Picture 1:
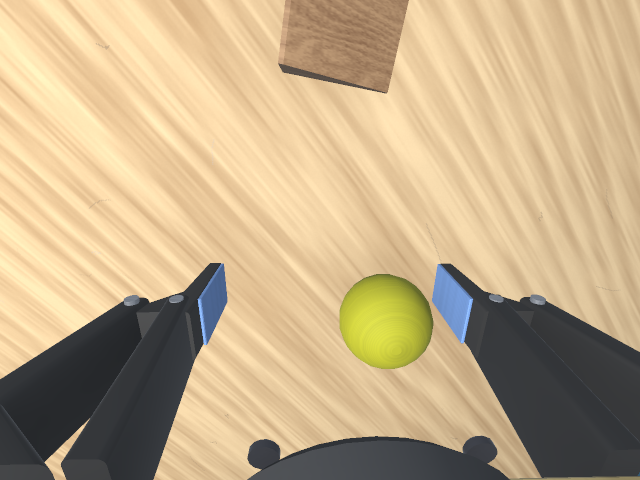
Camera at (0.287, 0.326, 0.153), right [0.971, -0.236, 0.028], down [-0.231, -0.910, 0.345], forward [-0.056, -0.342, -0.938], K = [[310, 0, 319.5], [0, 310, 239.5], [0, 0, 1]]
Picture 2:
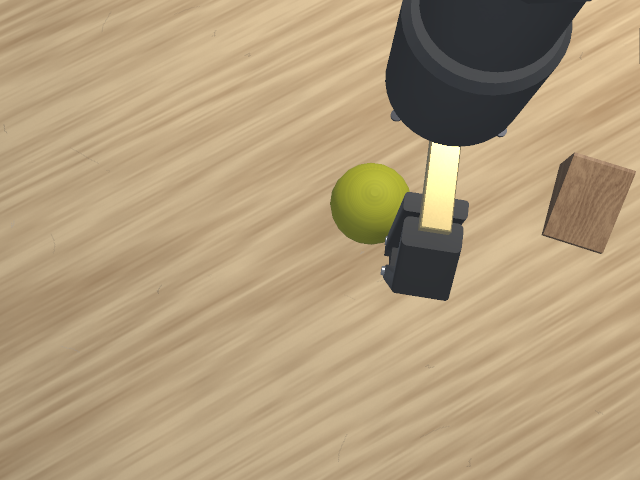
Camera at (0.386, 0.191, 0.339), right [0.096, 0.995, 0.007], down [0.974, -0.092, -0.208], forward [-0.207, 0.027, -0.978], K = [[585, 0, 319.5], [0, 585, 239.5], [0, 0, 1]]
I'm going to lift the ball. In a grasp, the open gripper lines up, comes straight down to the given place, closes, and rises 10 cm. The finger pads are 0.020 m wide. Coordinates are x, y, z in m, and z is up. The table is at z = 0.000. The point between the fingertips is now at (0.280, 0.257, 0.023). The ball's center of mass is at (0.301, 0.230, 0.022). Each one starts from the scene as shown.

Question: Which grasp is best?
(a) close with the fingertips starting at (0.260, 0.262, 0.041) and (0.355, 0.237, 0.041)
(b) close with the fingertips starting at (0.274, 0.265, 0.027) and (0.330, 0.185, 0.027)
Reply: (b)

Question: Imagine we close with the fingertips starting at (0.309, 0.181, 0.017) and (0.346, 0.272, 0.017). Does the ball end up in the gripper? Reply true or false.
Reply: false

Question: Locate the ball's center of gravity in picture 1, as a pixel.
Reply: (384, 319)
